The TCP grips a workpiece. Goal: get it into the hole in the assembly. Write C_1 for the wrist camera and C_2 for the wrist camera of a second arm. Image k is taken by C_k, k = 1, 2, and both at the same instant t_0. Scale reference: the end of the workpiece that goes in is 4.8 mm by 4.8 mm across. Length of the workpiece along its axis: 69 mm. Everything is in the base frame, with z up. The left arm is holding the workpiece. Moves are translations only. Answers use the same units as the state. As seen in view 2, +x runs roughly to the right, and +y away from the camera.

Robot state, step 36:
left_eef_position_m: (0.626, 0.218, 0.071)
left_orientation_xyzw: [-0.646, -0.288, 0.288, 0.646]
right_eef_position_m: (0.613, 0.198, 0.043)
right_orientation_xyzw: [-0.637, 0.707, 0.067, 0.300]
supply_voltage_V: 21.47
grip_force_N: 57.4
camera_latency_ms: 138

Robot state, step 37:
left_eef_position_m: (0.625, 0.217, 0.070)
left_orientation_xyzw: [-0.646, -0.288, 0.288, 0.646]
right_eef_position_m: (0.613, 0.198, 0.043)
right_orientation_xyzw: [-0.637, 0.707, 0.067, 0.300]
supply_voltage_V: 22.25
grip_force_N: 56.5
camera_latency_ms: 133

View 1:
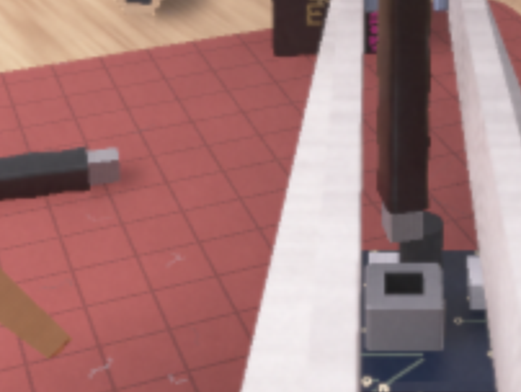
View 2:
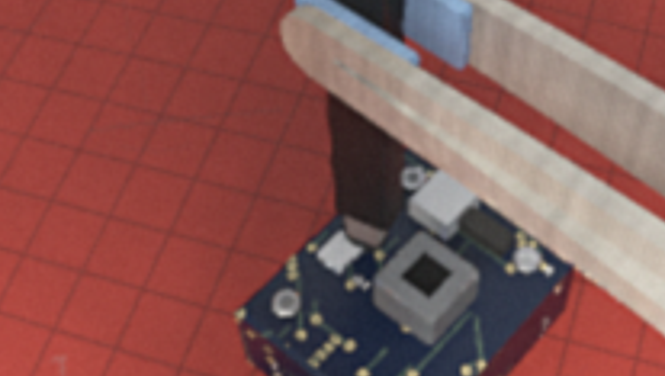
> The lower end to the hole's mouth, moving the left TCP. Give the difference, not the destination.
(0.008, -0.007, -0.002)

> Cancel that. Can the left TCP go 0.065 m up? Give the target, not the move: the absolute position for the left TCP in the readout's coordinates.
(0.625, 0.217, 0.135)
